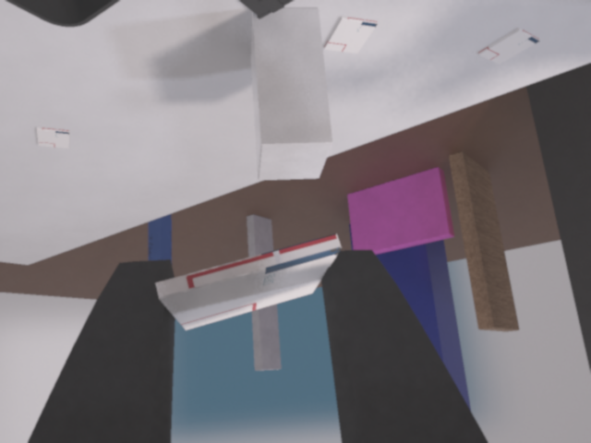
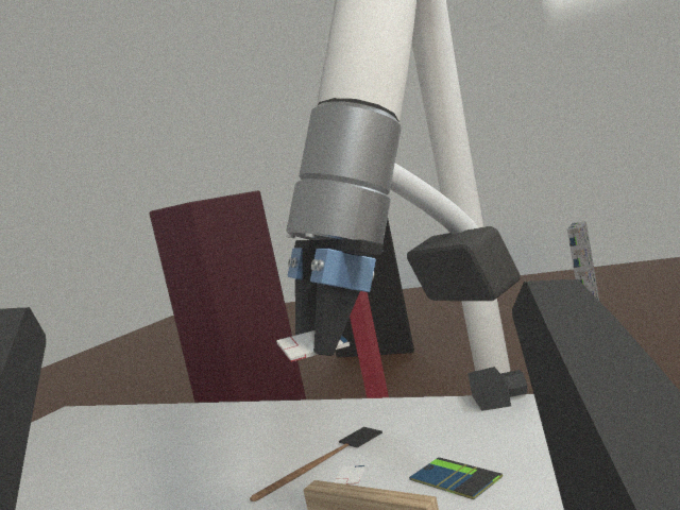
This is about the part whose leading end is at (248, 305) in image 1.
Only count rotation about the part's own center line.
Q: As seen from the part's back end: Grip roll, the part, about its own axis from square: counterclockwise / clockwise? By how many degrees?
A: Counterclockwise, 13°
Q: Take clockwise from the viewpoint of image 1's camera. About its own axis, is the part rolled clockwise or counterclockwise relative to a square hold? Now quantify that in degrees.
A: Counterclockwise, 13°
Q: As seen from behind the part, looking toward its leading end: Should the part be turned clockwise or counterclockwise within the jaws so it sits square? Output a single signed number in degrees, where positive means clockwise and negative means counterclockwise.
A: 13
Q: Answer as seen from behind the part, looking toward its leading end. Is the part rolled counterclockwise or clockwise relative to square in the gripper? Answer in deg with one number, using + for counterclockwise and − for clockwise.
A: 13
